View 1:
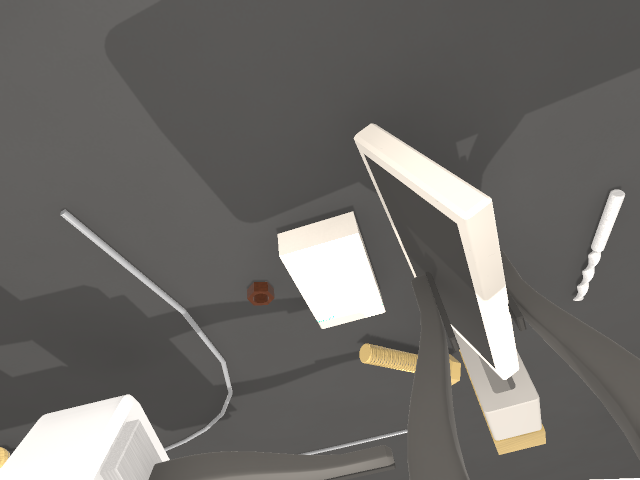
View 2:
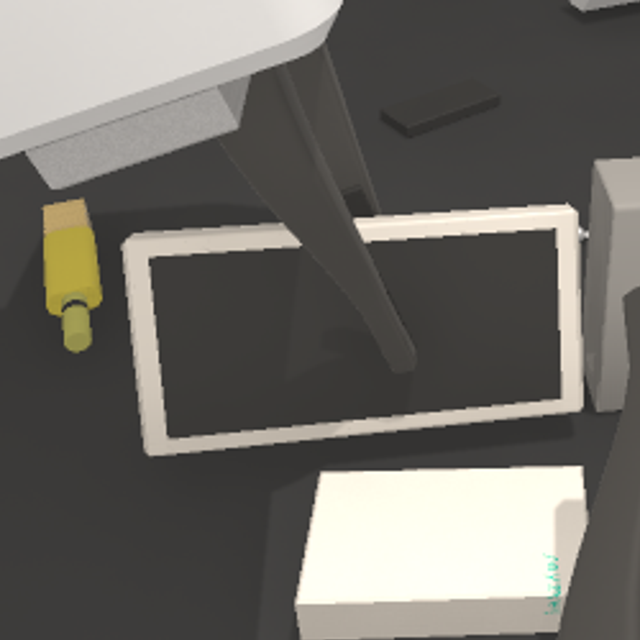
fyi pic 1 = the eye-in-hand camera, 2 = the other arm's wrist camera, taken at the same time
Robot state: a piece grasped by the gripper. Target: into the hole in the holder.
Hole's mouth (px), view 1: (481, 334)
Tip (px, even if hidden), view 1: (467, 331)
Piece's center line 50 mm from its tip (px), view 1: (443, 259)
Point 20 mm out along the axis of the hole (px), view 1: (474, 310)
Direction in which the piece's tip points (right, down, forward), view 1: [0.39, 0.59, 0.70]
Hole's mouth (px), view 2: (594, 290)
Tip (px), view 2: (578, 307)
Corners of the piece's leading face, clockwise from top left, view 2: (573, 208), (578, 213), (583, 405), (578, 396)
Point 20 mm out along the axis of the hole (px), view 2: (506, 297)
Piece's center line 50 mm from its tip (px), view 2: (347, 327)
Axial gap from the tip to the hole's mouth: 4.6 mm
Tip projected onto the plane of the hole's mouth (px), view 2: (599, 306)
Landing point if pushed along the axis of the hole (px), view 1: (469, 336)
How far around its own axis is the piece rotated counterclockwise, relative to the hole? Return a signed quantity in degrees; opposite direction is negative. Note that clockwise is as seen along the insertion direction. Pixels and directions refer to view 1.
22
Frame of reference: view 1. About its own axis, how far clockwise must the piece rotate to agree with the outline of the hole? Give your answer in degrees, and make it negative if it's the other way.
22
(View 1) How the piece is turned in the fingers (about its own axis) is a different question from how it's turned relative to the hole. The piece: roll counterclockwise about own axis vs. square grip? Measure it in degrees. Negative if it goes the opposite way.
22
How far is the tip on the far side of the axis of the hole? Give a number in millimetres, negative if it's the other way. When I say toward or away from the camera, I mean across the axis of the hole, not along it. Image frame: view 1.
0.3
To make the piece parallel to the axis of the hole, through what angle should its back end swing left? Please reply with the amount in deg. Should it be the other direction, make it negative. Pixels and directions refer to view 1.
0
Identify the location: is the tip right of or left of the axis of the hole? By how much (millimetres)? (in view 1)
Left, 4.6 mm
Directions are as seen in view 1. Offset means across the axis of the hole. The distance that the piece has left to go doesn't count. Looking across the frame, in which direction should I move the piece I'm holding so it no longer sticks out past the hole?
To the right.
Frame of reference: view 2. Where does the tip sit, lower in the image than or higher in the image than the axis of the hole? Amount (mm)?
Lower, 3.5 mm
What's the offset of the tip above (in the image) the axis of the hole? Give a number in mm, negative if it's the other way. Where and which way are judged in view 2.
-3.5
